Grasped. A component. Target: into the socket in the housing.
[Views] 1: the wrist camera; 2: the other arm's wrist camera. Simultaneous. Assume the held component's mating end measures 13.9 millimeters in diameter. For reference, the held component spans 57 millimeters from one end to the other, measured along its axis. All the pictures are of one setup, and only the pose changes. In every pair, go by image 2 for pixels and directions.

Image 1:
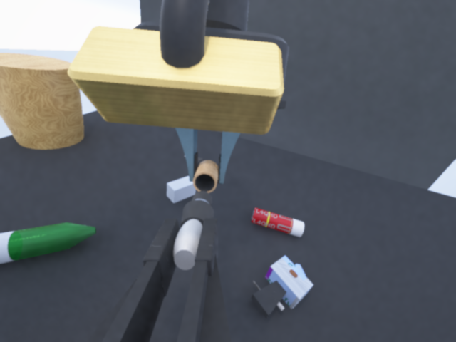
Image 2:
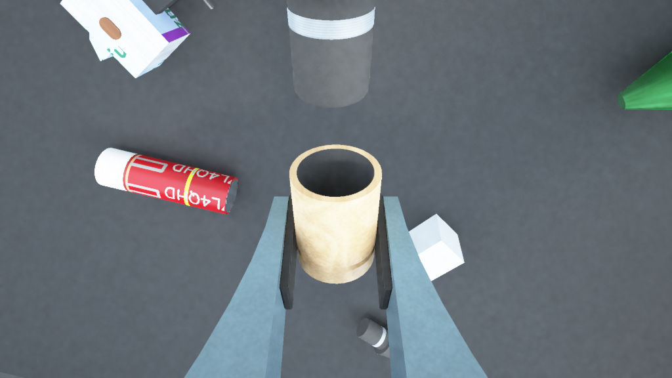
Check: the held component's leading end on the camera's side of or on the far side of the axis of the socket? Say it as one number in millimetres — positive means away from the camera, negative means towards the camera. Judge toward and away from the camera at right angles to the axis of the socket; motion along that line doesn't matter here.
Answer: +5.0
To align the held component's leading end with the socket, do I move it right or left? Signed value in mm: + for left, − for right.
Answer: -0.6
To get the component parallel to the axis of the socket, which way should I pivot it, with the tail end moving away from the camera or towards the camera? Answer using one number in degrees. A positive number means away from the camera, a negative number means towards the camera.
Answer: +3.2
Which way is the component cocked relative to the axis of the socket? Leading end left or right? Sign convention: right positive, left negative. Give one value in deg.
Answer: -0.3
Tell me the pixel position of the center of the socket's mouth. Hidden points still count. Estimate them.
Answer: [335, 170]
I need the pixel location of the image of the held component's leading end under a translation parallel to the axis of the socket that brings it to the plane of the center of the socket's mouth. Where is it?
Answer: [332, 156]
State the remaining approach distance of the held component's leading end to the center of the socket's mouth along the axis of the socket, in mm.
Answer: 15.5 mm

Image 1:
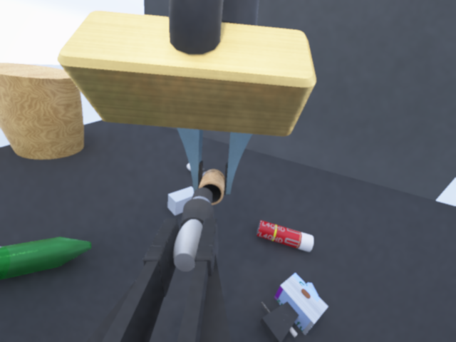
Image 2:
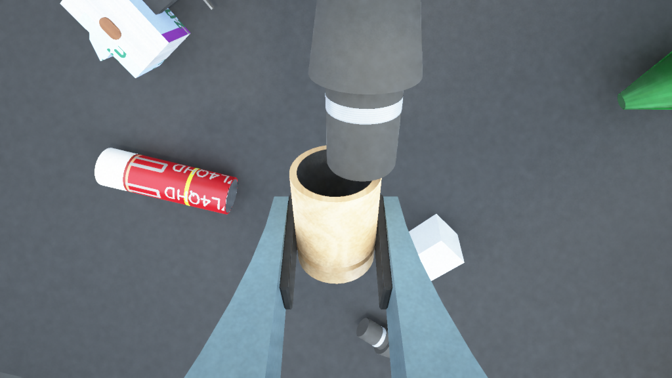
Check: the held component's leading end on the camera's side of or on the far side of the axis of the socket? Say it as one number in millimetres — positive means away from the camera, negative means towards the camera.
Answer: +1.4
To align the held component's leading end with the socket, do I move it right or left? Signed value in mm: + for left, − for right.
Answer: +5.1
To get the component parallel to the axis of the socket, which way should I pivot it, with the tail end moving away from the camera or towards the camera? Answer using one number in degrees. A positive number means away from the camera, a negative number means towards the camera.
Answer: -4.6
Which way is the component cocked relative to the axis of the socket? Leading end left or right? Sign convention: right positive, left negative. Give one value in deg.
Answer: -0.1
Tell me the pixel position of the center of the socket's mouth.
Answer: [335, 170]
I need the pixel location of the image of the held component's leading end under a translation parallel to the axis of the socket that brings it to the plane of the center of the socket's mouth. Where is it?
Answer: [360, 167]
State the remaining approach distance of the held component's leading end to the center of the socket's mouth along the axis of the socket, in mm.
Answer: 1.1 mm

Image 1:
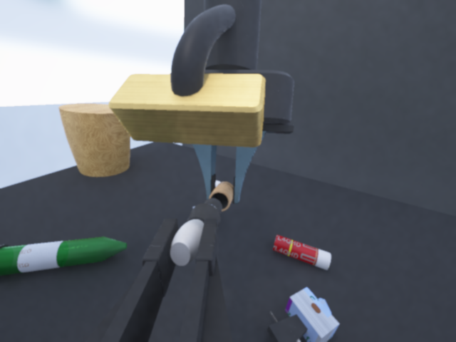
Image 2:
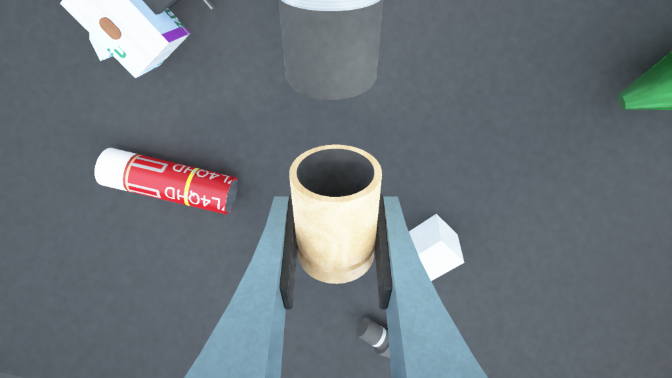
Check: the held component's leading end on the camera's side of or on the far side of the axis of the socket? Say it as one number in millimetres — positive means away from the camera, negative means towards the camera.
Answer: -5.3
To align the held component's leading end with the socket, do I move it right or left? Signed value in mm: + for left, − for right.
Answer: -0.6
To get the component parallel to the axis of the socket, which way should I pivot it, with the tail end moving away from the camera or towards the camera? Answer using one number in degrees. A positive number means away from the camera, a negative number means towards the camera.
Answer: +2.8
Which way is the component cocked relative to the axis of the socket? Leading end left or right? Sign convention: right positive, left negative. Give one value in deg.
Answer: -0.4
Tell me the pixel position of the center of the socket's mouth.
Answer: [335, 170]
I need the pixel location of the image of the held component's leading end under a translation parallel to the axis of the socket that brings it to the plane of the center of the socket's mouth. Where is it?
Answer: [332, 188]
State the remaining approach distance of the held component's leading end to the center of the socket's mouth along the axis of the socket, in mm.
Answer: 22.4 mm

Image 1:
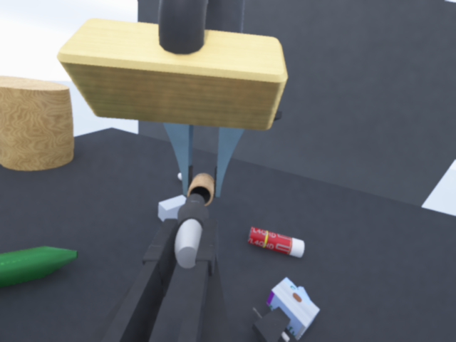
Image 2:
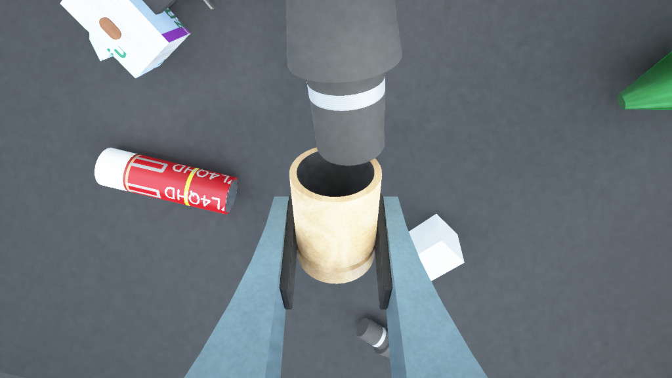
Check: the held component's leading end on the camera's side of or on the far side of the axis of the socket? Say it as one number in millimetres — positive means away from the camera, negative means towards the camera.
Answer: +3.9
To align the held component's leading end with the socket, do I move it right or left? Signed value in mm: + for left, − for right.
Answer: +3.1
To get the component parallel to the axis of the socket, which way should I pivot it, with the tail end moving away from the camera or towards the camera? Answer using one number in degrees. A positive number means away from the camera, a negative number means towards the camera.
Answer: +0.4
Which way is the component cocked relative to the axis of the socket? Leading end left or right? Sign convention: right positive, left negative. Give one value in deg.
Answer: +4.9
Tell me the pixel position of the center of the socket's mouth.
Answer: [335, 170]
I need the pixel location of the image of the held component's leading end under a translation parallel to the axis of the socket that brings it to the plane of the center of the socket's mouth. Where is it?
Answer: [350, 159]
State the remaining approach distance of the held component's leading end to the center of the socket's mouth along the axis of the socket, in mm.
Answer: 3.5 mm

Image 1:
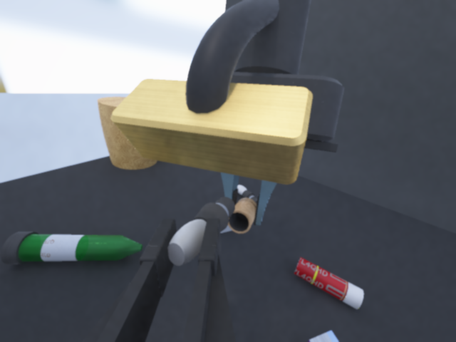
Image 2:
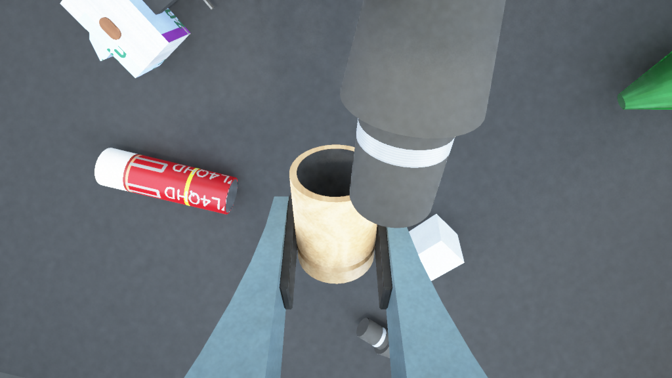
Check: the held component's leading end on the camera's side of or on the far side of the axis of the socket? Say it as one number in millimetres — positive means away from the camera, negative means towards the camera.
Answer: -12.6
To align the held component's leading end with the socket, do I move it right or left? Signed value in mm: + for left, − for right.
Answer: +10.2
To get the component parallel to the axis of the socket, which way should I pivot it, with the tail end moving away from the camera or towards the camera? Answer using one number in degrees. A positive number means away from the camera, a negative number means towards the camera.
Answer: -0.9
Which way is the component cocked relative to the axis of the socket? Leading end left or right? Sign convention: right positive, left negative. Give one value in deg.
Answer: -4.2
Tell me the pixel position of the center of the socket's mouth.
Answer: [335, 170]
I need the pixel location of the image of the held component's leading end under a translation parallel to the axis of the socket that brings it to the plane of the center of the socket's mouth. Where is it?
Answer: [387, 217]
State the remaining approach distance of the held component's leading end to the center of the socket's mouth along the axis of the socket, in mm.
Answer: 4.4 mm
